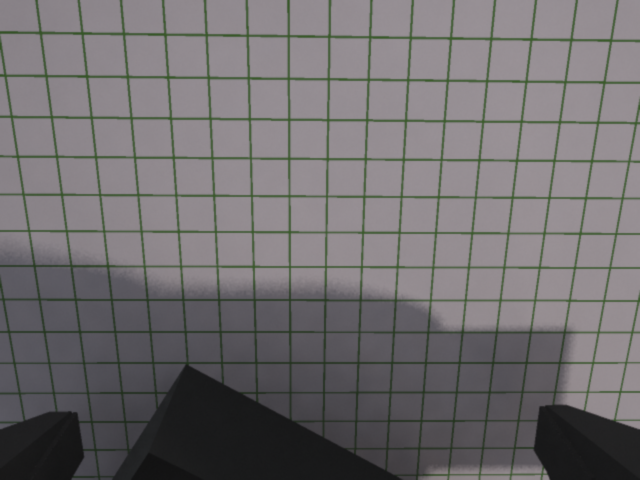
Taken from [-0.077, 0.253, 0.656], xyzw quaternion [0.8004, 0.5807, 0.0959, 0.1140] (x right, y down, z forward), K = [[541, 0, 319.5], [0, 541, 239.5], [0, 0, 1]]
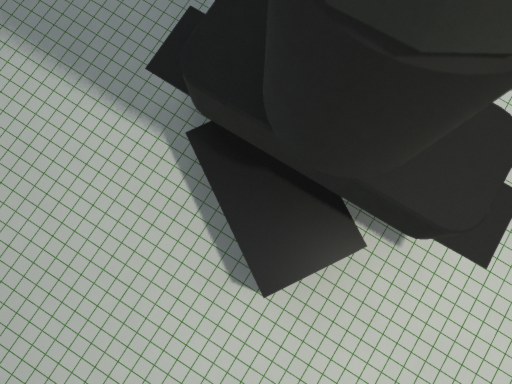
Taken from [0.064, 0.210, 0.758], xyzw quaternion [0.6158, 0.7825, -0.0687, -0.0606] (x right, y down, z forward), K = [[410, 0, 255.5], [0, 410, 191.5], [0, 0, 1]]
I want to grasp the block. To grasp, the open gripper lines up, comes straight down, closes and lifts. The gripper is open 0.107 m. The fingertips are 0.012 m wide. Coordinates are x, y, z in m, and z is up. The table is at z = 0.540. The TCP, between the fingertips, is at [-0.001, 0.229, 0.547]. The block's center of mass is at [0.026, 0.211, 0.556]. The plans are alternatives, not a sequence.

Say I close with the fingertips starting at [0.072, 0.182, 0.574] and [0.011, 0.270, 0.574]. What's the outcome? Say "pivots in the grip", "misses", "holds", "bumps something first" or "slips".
misses

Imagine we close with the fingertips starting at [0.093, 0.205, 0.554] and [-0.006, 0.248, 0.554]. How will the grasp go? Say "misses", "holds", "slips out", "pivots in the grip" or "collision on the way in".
holds

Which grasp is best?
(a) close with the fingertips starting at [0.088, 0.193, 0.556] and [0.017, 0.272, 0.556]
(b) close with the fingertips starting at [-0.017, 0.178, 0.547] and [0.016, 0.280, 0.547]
(a)

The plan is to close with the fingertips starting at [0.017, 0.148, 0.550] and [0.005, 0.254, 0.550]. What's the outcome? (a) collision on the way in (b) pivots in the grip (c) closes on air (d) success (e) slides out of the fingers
d

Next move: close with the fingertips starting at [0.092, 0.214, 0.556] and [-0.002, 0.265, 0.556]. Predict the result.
It's held firmly, and lifts cleanly.
